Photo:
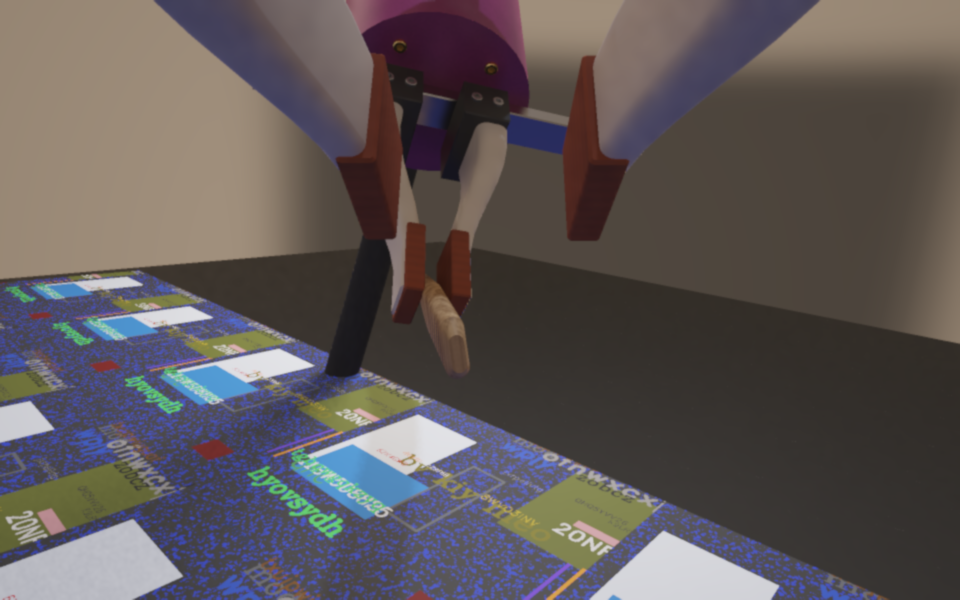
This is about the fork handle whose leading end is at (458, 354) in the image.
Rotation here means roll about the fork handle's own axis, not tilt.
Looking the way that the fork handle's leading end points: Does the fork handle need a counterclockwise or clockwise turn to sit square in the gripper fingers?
Counterclockwise

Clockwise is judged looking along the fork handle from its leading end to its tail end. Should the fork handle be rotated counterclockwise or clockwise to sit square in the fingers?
Clockwise

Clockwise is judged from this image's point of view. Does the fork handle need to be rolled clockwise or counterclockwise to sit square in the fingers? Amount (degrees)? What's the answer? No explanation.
19° clockwise
